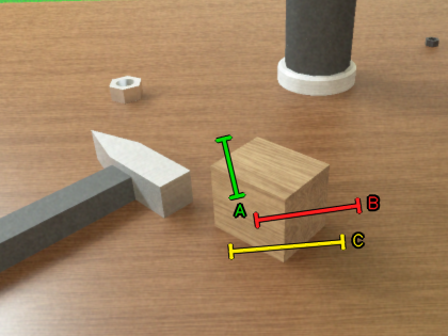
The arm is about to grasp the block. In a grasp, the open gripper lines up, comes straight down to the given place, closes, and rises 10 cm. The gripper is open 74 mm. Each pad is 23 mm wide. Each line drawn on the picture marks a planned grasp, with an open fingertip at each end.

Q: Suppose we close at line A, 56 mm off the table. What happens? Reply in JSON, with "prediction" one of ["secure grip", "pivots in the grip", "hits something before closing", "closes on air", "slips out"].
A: {"prediction": "closes on air"}
